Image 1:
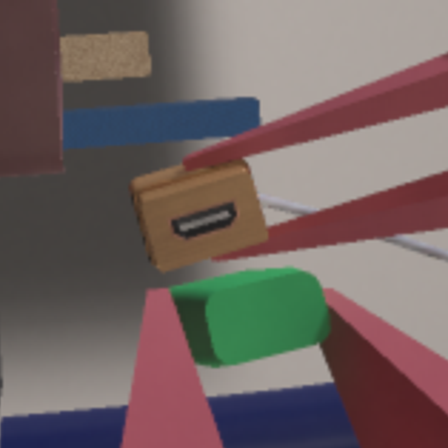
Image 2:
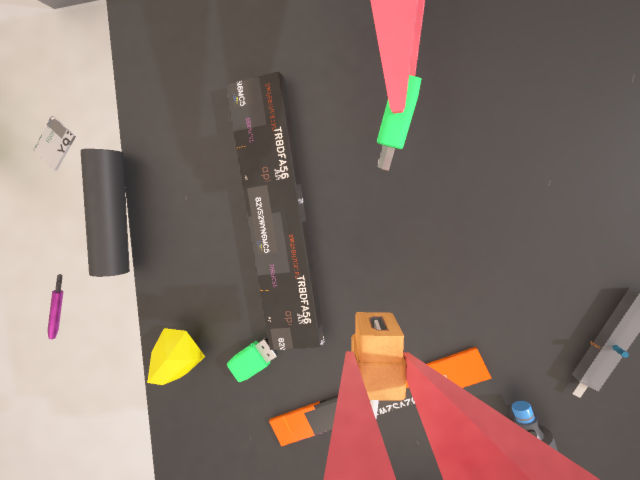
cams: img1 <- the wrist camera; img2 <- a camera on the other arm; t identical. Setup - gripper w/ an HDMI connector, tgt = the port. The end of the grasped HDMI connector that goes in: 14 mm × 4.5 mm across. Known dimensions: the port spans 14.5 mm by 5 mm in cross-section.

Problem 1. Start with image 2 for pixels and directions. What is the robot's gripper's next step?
Swing the HDMI connector's back end 14.0 deg left and 11.1 deg away from the camera, pivoting on its tip. Turn it 5.9 deg counterclockwise, as seen from its back end. Move the HDMI connector 9.3 mm towards the camera. Then guide it straight in.
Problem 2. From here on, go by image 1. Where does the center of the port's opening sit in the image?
(205, 221)
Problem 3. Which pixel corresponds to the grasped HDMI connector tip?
(197, 312)
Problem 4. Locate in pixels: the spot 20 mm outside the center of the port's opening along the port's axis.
(218, 242)
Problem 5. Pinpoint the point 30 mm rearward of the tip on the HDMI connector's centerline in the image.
(259, 316)
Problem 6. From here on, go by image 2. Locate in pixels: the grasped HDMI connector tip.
(382, 167)
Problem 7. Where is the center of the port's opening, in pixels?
(377, 323)
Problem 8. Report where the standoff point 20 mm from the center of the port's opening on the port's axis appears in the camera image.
(379, 273)
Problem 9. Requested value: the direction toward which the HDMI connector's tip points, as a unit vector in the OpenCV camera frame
[-0.23, 0.92, 0.33]
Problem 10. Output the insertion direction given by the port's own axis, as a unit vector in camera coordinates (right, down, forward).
[-0.02, 0.99, 0.11]
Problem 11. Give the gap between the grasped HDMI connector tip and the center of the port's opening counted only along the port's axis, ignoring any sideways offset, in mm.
61.3 mm
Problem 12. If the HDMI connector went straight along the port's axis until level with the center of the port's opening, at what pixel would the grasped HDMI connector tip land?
(377, 315)
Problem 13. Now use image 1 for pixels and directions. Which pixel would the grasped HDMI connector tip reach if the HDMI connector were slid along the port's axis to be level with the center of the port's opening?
(163, 228)
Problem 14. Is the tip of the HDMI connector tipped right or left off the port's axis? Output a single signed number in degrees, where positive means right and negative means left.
-8.7
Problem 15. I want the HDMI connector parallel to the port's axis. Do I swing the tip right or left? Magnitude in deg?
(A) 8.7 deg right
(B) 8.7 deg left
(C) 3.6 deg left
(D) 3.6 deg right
A
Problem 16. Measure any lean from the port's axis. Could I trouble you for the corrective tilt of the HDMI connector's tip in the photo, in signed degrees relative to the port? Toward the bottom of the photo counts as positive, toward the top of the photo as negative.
-15.4°
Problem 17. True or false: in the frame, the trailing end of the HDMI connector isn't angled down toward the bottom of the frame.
True
